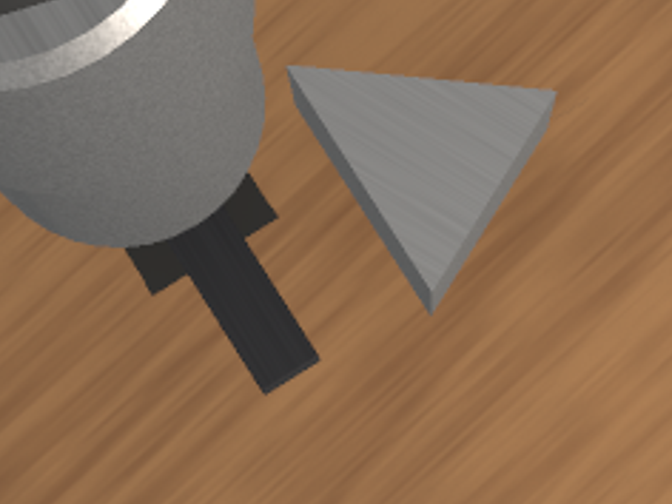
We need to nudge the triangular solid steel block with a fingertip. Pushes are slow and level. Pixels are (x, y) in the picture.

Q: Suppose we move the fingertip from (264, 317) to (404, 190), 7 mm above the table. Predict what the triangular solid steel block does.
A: It slides along with almost no turn.
